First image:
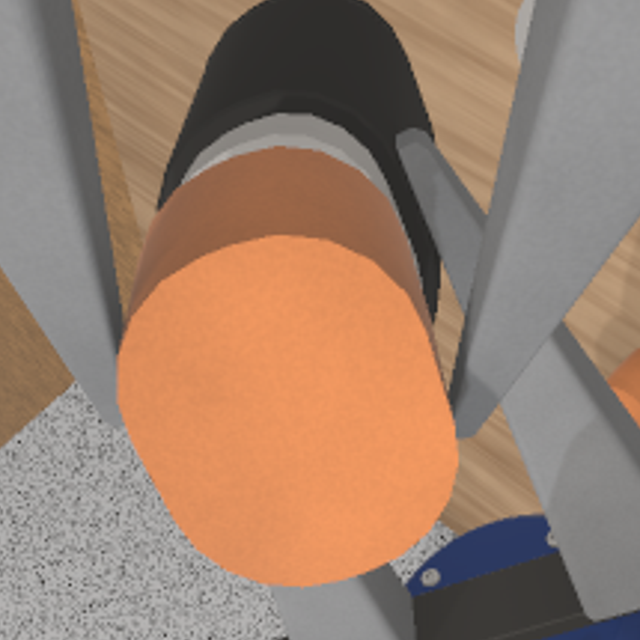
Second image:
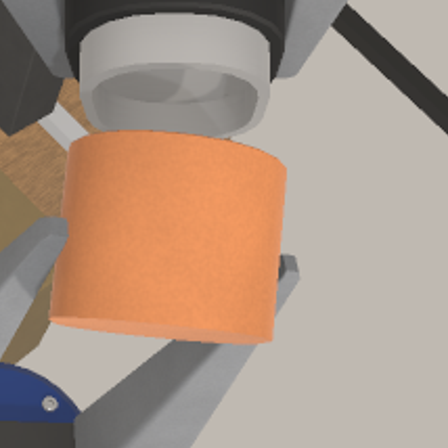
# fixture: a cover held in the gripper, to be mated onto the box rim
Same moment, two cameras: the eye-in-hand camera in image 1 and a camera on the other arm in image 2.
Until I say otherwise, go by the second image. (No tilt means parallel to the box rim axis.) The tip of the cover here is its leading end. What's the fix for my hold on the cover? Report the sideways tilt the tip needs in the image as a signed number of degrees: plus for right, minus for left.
-6°
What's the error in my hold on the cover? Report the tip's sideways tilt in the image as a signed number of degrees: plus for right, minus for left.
6°
